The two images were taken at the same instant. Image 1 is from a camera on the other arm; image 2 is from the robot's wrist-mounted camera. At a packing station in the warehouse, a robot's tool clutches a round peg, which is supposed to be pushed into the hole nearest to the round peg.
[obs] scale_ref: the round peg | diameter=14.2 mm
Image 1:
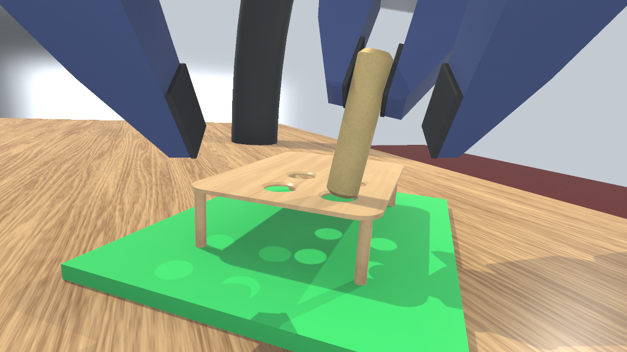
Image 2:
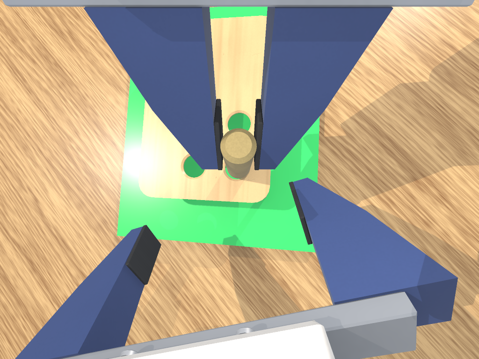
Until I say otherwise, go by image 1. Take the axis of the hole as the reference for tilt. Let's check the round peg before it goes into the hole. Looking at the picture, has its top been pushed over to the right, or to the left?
Right
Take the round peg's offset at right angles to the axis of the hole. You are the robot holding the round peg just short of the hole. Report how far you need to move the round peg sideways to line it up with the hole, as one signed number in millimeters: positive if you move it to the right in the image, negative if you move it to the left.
-1.4 mm
